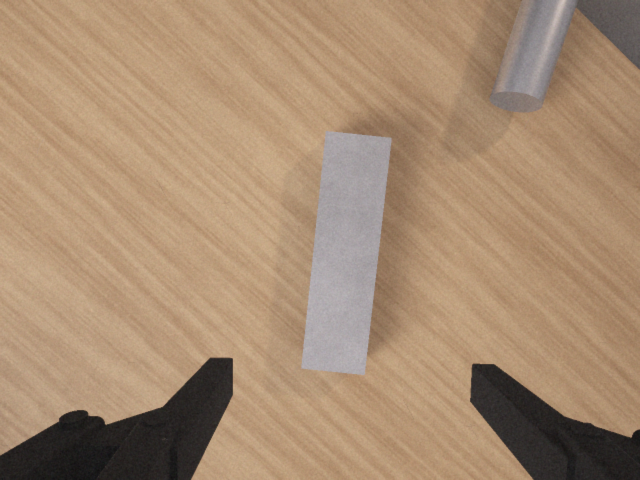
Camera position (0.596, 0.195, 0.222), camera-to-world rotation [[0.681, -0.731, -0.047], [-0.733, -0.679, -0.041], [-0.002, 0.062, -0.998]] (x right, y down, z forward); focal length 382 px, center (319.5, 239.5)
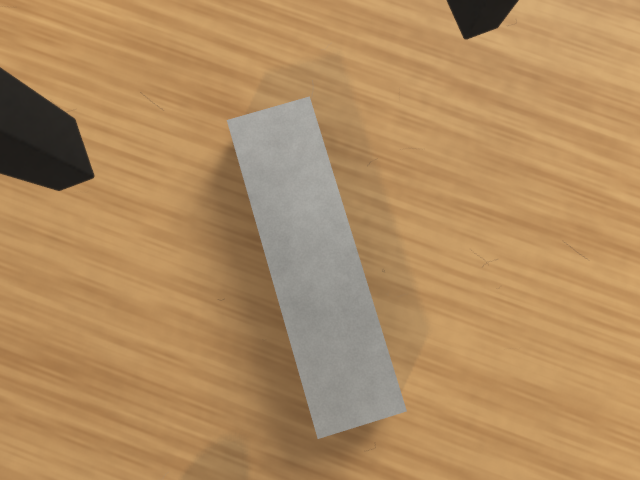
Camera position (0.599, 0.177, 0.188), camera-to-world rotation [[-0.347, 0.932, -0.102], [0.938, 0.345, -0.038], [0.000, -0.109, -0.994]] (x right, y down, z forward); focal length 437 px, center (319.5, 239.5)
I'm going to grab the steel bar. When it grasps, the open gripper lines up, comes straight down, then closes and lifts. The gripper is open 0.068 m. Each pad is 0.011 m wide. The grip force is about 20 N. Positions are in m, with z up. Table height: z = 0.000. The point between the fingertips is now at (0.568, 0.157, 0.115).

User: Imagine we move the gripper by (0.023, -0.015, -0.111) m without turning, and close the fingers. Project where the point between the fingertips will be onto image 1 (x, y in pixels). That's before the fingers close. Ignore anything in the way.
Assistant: (383, 286)

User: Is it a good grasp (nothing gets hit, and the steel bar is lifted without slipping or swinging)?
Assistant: No.

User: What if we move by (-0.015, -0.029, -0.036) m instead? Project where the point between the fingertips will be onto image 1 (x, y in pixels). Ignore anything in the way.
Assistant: (372, 417)

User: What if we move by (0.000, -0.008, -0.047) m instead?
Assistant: (356, 343)

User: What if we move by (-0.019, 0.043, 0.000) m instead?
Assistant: (196, 325)

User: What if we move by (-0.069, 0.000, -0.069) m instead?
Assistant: (241, 421)

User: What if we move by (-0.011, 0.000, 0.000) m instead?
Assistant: (324, 408)

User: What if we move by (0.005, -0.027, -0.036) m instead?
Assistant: (404, 377)

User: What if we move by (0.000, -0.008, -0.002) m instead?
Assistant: (370, 394)
